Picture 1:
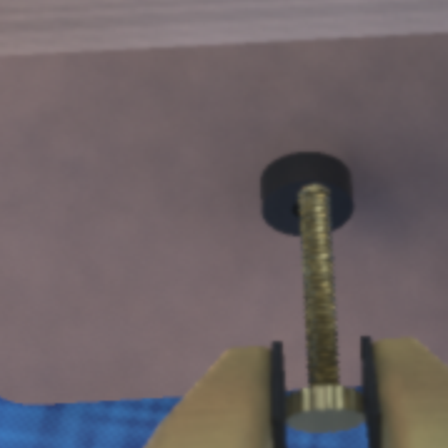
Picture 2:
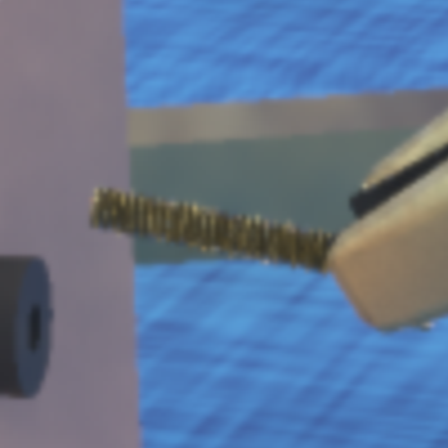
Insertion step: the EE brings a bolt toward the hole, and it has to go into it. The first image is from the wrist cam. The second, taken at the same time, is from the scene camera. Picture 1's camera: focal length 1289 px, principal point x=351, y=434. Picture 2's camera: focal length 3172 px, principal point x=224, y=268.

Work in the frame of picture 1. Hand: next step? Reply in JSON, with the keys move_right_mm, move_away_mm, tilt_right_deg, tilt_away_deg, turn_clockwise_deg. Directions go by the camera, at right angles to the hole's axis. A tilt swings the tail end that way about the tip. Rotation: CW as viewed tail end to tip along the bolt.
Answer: {"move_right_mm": -1.0, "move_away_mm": 11.1, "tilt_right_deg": 0, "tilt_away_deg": -9, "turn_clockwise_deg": 0}
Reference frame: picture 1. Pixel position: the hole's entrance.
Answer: x=307, y=209
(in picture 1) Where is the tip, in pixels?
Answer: x=314, y=192
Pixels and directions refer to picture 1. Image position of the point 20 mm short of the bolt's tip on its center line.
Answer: x=321, y=340
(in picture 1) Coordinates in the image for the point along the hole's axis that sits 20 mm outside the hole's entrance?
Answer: x=314, y=336
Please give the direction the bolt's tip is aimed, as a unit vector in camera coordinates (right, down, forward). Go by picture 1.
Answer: [-0.05, -0.95, 0.30]
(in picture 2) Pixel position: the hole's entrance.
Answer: x=34, y=327
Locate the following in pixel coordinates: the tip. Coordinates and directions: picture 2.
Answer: x=94, y=206
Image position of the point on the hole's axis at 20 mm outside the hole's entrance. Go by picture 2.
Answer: x=258, y=338
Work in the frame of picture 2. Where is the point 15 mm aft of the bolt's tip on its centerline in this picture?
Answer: x=263, y=240
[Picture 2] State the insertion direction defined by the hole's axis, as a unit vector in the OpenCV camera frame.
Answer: [-0.98, -0.04, 0.20]
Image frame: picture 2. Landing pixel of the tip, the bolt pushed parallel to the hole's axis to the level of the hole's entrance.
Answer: x=31, y=203
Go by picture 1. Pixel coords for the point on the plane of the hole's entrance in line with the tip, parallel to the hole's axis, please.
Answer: x=312, y=156
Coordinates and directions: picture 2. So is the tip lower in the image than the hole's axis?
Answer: No
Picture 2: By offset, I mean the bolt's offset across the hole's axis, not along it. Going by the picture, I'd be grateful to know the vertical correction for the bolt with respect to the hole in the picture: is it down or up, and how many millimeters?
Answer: Down, 10.7 mm
